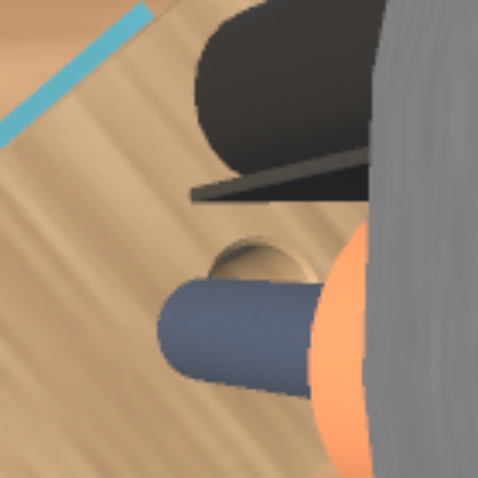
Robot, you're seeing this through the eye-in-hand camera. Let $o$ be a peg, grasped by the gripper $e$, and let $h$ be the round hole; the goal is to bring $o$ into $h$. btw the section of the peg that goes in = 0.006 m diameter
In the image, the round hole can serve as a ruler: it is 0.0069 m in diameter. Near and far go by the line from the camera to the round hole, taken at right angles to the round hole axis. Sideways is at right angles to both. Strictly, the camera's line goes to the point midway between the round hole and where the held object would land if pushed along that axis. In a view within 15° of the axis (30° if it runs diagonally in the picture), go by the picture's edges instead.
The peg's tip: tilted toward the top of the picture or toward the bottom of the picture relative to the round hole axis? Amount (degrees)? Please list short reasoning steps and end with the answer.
Tip at (204, 329)
10 mm back along its center line: (281, 337)
If it were straight, that would be at (280, 297)
The difference has a component of 37.8 px toward the bottom of the picture
At about 18.62 px/mm, that's 37.8 / 18.62 = 2.0 mm
Its back end leans asin(2.0 / 10) = 12° that way, so its tip points toward the top of the picture
Final answer: 12° up

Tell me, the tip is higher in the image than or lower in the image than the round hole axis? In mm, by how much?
0.2 mm lower

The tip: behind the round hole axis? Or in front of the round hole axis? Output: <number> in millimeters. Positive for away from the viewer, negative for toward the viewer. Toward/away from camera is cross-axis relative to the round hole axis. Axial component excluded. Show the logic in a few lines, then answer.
Tip at (204, 329), round hole at (264, 299)
Gap along the axis ≈ 0.8 mm
Pushed straight in, it lands at (199, 331)
Its miss has a component of 72.4 px toward the viewer
Scale that way ≈ 15.25 px/mm
Offset = 72.4 / 15.25 = 4.7 mm
Final answer: -4.7

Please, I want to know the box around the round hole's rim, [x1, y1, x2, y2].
[211, 242, 316, 356]

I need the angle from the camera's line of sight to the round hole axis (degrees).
28

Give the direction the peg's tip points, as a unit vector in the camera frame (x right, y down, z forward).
[-0.32, -0.08, 0.95]

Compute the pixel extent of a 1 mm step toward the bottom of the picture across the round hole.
16.9

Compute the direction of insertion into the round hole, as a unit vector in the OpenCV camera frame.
[-0.31, 0.13, 0.94]
